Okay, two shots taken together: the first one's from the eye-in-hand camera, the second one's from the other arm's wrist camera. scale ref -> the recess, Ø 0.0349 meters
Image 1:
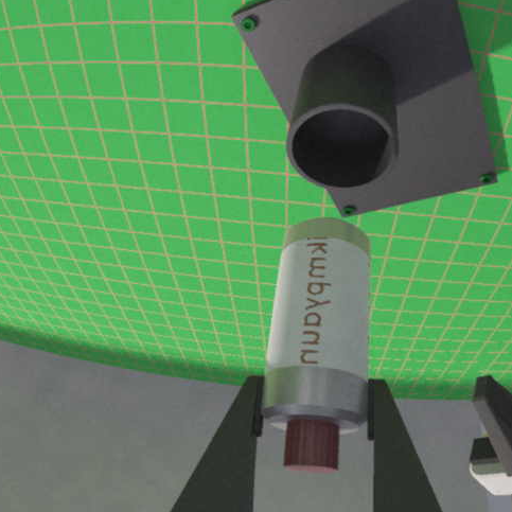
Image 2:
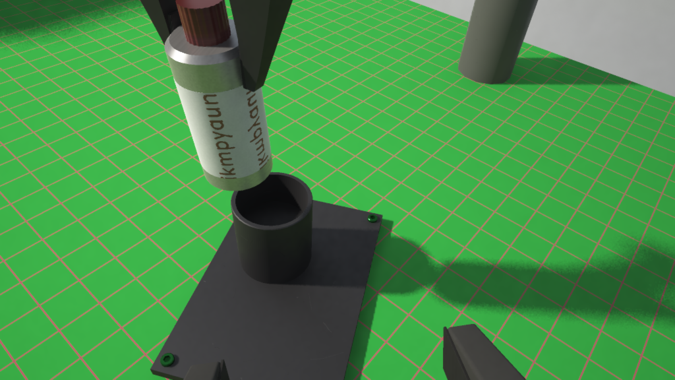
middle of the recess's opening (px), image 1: (341, 151)
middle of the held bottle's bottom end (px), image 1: (327, 240)
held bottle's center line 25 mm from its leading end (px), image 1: (321, 308)
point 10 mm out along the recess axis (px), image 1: (340, 170)
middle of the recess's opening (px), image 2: (272, 198)
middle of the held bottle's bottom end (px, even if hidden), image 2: (239, 169)
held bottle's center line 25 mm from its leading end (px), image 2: (228, 122)
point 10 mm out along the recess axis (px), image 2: (271, 183)
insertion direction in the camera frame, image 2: [-0.06, 0.71, 0.70]
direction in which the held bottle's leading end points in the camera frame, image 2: [-0.01, 0.67, 0.74]
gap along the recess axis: 27 mm
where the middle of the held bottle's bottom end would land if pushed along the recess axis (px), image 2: (245, 213)
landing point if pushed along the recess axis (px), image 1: (333, 182)

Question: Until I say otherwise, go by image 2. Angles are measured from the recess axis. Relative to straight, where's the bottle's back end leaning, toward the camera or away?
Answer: It's leaning toward the camera.

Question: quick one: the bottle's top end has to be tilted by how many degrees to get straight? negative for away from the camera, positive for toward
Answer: -2.7°

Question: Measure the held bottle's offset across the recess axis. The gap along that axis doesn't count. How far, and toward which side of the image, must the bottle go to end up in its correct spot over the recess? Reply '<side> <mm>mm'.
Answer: right 13mm

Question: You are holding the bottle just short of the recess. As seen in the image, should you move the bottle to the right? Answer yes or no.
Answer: Yes

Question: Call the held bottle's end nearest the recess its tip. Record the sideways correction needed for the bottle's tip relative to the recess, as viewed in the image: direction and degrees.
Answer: Left, 3.8°

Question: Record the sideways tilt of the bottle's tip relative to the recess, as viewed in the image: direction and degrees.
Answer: Right, 3.8°

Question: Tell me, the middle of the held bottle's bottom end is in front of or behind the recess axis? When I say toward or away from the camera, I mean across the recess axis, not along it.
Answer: in front

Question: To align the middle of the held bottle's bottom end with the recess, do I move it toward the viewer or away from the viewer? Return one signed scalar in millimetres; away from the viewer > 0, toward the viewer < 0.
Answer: 8

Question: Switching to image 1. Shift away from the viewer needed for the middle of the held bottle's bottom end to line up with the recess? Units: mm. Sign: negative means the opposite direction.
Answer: -15

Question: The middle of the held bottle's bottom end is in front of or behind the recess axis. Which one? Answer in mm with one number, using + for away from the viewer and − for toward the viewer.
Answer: 15
